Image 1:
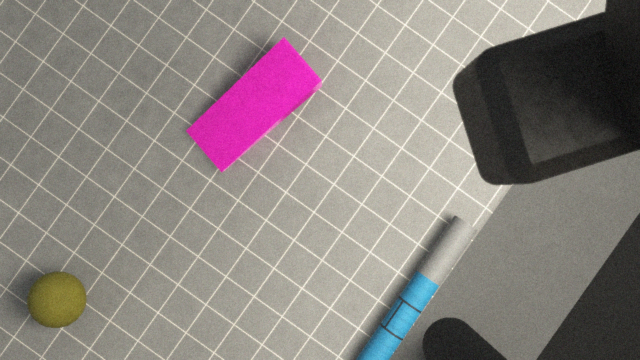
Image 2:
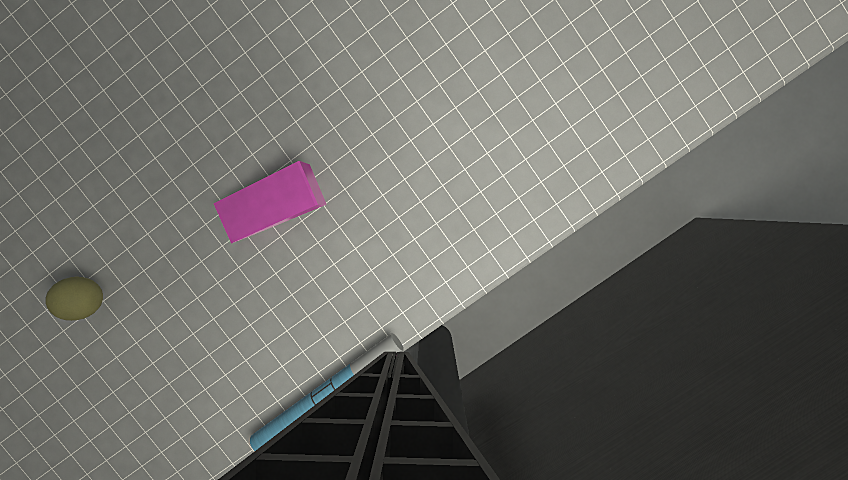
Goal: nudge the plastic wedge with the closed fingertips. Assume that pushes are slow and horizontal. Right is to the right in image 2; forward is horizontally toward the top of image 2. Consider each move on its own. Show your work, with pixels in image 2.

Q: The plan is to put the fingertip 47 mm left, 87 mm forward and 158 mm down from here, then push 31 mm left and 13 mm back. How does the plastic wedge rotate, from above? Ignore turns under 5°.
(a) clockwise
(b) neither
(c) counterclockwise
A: Center of mass: [279, 198]
Path: [349, 168] to [307, 185]
The line of the push goes through the center of mass.
That leaves almost no lever to turn it.
Answer: b

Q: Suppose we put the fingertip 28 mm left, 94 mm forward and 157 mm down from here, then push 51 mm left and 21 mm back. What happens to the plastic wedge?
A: Center of mass: [279, 198]
Path: [374, 157] to [306, 185]
The line of the push goes through the center of mass.
That leaves almost no lever to turn it.
Answer: It slides along with almost no turn.
